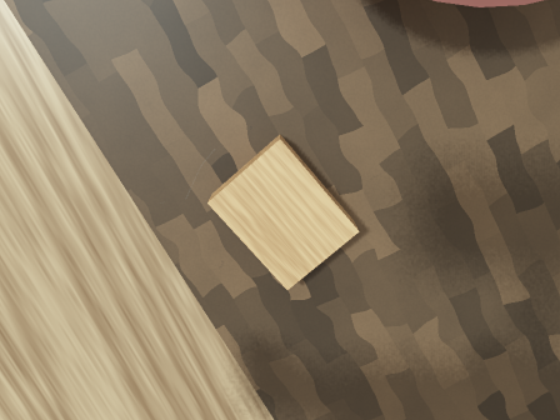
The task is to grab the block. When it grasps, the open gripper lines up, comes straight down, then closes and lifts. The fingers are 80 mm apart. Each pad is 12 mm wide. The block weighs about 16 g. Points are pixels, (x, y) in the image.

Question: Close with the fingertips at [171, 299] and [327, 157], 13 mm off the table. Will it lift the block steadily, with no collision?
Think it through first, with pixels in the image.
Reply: Way in: clear.
The fingers overlap it by 6 mm from their tips.
Width at the pads: 34 mm
Once gripped, the pads press on it head-on.
Weight: about 16 g
Center of mass: [283, 212], 5 mm horizontally from the middle of where it's gripped
The pads can hold that.
Answer: Yes.
